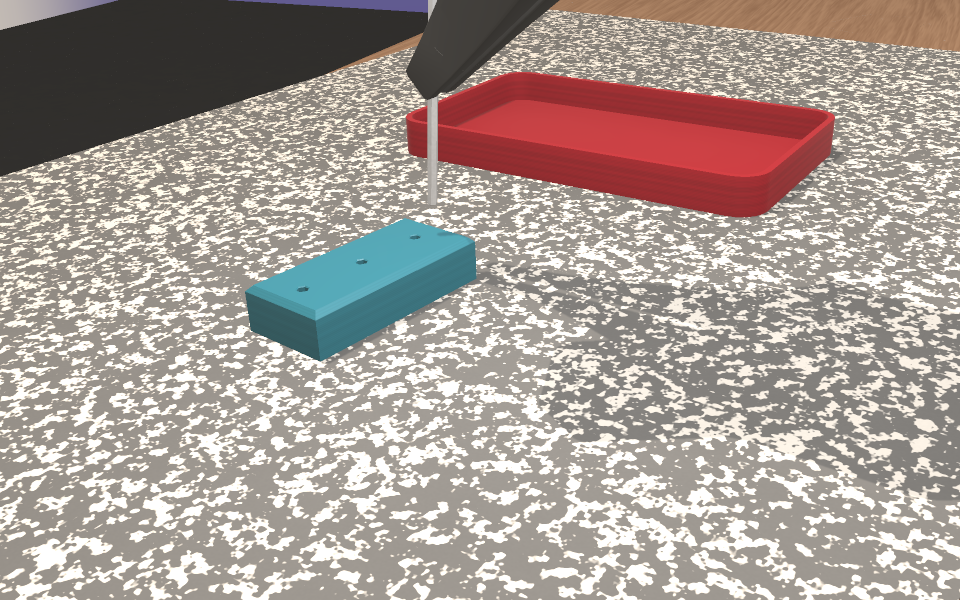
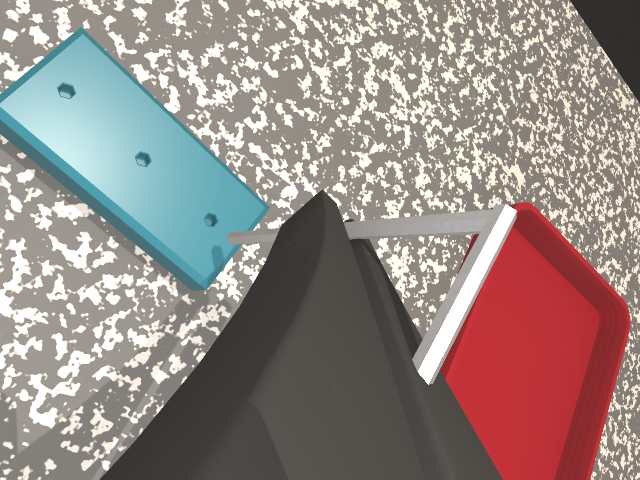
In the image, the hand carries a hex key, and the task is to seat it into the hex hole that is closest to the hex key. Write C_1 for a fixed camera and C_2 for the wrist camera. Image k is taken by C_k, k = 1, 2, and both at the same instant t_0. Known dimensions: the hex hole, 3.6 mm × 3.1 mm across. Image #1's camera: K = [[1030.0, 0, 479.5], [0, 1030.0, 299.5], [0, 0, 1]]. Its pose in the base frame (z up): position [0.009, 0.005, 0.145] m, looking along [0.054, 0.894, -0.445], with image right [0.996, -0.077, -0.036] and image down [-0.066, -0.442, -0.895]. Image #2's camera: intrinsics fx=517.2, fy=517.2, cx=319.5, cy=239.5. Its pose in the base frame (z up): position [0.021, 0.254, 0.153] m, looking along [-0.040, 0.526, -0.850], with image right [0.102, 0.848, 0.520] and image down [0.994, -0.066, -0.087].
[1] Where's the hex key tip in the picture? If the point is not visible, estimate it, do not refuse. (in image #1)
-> (432, 204)
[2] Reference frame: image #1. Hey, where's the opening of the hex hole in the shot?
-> (414, 236)
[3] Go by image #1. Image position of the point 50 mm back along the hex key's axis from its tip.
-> (433, 38)
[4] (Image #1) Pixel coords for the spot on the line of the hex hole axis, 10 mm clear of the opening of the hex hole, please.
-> (412, 206)
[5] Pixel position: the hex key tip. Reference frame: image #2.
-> (231, 238)
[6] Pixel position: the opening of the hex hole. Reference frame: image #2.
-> (211, 219)
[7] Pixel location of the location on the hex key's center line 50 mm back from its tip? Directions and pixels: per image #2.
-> (359, 230)
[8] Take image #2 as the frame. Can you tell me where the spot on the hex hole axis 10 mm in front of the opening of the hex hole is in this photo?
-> (224, 215)
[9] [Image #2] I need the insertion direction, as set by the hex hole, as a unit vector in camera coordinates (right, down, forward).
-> [-0.52, 0.09, 0.85]
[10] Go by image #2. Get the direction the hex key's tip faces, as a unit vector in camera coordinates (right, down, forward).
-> [-0.58, 0.03, 0.81]
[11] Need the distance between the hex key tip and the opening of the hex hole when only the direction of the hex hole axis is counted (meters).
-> 0.0100 m
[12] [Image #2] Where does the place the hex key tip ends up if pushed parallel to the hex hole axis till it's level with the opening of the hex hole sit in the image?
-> (217, 241)
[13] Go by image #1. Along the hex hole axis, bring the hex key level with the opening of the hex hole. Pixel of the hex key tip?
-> (434, 234)
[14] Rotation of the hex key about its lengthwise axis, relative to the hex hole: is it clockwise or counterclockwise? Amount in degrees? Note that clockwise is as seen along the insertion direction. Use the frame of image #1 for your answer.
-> 0°
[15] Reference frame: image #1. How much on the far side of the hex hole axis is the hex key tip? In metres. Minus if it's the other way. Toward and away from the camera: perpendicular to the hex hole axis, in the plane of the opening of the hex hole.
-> +0.0013
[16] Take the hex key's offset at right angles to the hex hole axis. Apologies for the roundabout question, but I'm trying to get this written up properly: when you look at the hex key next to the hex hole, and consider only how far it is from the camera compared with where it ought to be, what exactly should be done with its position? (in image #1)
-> Move it closer to the camera
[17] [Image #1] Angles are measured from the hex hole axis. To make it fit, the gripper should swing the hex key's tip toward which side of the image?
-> Right
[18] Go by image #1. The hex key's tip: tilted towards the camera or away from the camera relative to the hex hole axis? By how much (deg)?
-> Towards, 4°
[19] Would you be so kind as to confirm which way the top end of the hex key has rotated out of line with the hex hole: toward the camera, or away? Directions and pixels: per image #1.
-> Away
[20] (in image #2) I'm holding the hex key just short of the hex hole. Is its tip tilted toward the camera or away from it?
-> Toward the camera.
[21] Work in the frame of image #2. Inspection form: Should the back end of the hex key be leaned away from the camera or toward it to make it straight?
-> The back end should be leaned 3° toward the camera.
